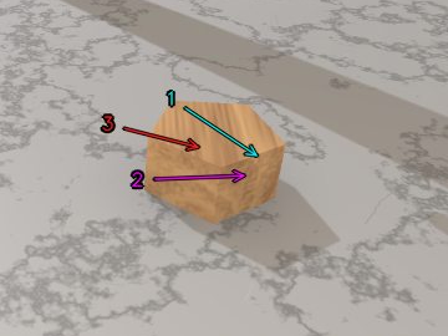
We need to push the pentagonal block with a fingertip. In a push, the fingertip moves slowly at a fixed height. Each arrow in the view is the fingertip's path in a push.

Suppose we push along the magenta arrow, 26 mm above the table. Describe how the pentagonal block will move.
It slides, and turns counterclockwise by about 25° (seen from above).
